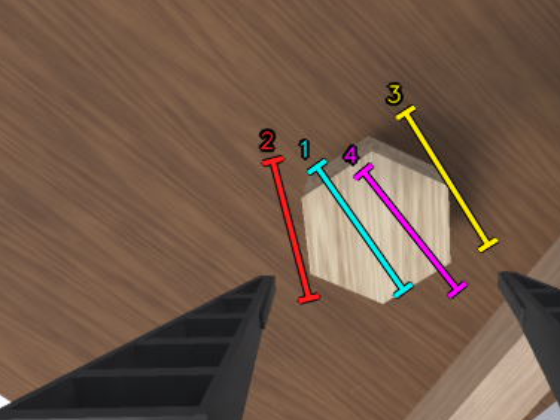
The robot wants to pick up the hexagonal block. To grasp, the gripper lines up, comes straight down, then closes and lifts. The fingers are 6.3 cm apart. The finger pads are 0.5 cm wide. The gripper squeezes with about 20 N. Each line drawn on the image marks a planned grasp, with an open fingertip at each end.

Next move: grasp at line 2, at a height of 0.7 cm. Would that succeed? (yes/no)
no
